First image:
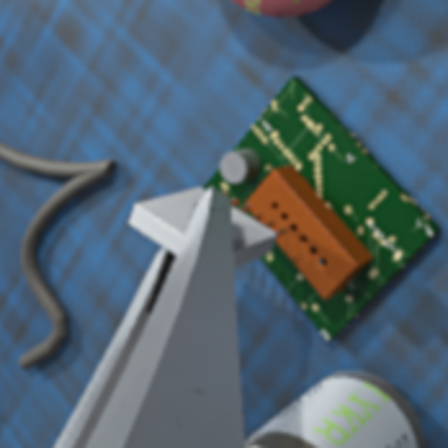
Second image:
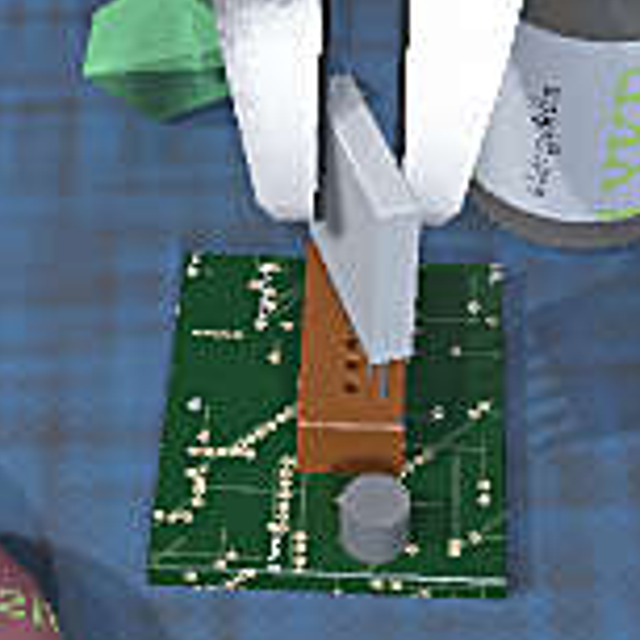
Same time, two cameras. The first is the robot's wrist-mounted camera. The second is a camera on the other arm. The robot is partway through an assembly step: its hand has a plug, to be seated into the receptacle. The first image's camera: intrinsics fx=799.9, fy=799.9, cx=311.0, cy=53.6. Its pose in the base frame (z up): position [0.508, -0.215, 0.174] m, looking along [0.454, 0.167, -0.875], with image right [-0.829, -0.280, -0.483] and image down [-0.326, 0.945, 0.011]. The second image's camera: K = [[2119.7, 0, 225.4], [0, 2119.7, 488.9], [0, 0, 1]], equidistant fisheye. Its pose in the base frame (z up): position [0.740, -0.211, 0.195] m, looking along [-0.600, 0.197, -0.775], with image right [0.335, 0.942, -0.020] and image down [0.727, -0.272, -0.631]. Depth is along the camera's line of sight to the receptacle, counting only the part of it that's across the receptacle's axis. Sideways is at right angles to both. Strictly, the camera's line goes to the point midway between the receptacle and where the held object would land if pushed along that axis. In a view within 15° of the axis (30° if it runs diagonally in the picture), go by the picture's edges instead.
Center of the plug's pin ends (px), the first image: [254, 212]
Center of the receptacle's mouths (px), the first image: [298, 234]
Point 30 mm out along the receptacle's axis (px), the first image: [224, 265]
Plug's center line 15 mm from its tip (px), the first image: [215, 225]
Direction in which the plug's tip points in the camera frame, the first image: [0.48, -0.01, 0.88]
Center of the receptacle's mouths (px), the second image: [354, 330]
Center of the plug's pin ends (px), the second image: [356, 339]
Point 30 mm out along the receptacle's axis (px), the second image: [361, 140]
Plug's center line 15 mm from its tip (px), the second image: [360, 243]
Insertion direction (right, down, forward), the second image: [0.02, 0.63, 0.78]
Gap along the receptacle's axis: 8.2 mm
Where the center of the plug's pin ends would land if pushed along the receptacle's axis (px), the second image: [355, 387]
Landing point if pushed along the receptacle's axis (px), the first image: [273, 206]
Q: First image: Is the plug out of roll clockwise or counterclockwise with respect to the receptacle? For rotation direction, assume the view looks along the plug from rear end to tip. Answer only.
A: Counterclockwise
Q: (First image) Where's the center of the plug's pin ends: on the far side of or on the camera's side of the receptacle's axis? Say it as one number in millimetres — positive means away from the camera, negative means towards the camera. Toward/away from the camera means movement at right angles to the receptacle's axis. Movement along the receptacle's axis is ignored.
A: +4.0
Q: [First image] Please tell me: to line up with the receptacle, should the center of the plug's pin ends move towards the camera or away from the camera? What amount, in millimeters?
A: Towards, 4.0 mm
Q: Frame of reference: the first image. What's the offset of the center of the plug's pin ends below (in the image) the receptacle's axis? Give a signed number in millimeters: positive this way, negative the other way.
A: -8.1
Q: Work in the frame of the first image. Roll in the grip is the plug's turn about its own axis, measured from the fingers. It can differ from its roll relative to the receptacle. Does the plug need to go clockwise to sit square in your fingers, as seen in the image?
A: Yes
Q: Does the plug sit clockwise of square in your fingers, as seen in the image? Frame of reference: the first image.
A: No
